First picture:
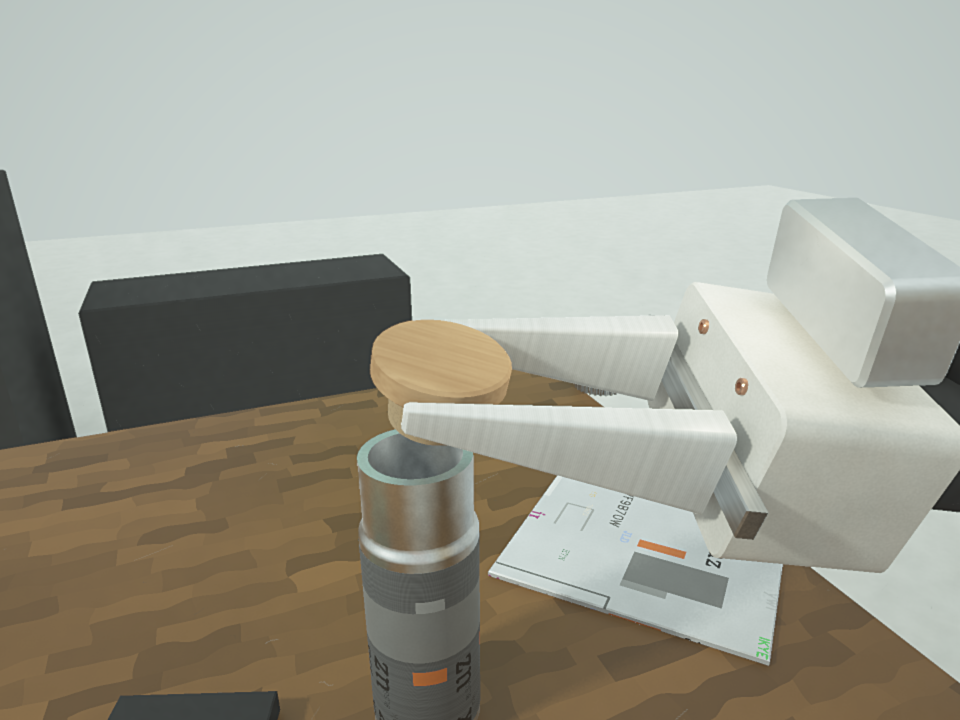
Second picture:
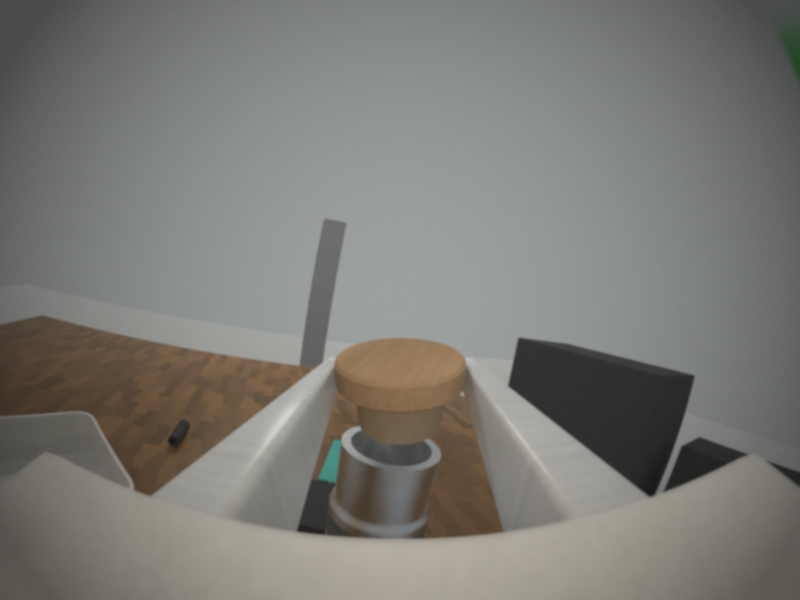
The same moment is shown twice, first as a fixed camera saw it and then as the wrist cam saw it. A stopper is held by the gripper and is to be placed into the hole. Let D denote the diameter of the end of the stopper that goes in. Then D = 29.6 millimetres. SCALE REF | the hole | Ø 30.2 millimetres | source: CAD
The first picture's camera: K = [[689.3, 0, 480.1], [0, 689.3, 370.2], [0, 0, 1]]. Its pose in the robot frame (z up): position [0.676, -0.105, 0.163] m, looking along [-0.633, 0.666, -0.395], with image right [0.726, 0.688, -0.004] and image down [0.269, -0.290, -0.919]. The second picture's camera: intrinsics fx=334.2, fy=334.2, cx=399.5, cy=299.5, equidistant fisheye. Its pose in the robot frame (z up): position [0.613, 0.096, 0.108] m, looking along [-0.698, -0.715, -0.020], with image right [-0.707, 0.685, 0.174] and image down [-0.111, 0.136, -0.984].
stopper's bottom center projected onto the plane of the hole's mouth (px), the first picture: x=433, y=451
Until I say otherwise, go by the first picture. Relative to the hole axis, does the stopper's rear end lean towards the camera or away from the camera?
towards
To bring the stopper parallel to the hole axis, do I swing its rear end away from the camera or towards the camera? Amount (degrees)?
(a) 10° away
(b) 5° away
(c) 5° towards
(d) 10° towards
a
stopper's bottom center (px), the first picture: x=432, y=417
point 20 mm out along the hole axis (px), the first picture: x=412, y=397
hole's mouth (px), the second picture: x=391, y=445
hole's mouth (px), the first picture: x=415, y=453
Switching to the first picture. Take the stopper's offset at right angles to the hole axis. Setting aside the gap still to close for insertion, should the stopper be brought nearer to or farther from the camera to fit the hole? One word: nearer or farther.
nearer
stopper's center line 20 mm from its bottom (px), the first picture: x=441, y=363
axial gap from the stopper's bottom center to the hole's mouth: 12.5 mm
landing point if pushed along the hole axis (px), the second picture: x=393, y=452
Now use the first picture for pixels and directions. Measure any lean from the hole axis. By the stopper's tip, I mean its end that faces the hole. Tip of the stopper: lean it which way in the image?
Right
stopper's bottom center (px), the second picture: x=400, y=421
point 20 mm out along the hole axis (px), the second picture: x=401, y=395
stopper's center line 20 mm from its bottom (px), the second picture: x=400, y=367
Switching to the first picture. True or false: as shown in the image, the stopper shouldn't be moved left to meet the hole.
False
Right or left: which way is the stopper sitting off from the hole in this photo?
right
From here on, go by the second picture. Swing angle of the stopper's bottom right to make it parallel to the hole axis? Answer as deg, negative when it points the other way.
-9
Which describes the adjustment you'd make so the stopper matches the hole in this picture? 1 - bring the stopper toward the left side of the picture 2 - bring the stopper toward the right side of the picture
1
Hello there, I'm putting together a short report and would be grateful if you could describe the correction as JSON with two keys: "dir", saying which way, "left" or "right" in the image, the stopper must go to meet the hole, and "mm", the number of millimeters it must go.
{"dir": "left", "mm": 1.3}
